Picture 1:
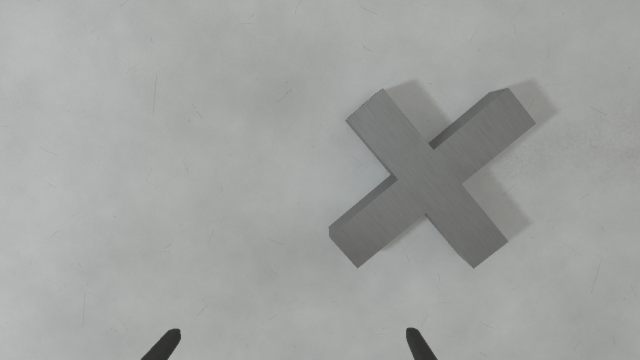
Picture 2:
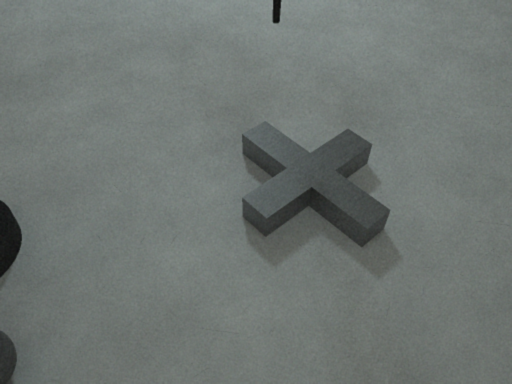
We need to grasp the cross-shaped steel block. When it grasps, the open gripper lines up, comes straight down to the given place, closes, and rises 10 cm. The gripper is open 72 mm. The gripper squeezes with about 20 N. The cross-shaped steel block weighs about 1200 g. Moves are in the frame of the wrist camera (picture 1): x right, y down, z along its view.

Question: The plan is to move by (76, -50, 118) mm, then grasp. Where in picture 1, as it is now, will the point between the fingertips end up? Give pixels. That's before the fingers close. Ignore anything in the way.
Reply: (419, 178)

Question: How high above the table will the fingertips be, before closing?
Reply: 8 mm

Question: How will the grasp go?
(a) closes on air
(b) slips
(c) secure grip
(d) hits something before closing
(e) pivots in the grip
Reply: c
